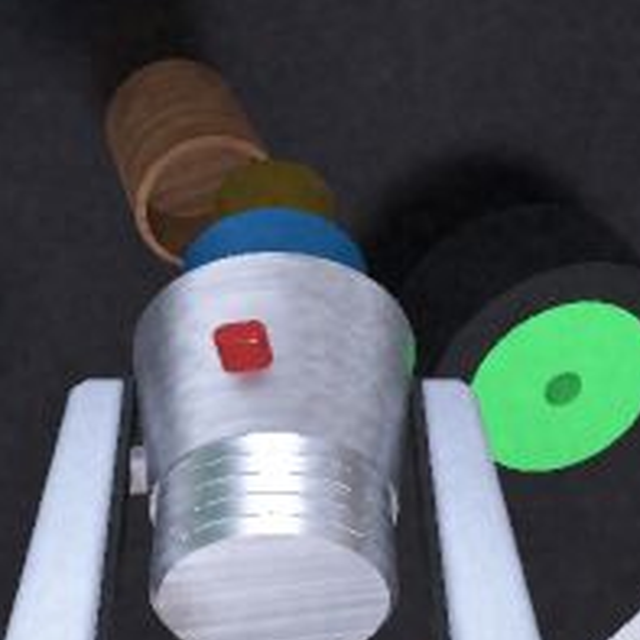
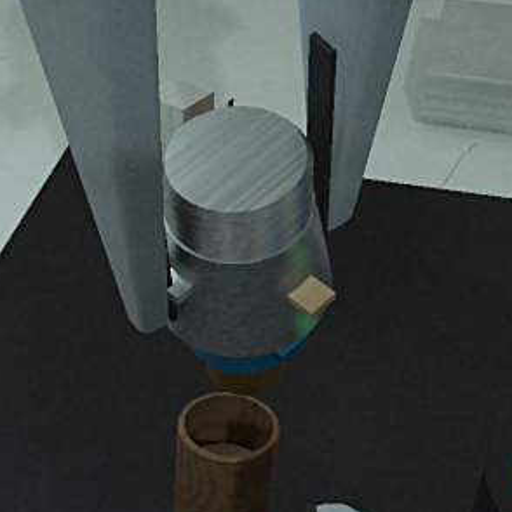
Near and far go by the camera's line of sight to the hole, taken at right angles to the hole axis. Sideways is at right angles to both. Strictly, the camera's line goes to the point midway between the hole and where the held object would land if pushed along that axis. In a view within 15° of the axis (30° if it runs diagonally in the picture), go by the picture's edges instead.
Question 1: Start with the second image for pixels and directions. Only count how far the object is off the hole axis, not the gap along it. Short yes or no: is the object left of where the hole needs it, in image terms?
No
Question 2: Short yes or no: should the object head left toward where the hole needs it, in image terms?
Yes
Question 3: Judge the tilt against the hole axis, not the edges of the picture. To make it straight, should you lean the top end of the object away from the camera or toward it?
away
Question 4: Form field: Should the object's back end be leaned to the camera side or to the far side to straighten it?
The back end should be leaned 17.9° to the far side.
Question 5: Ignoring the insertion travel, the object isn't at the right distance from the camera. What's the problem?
It's too far from the camera.
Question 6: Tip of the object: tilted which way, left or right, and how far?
4.4° to the right
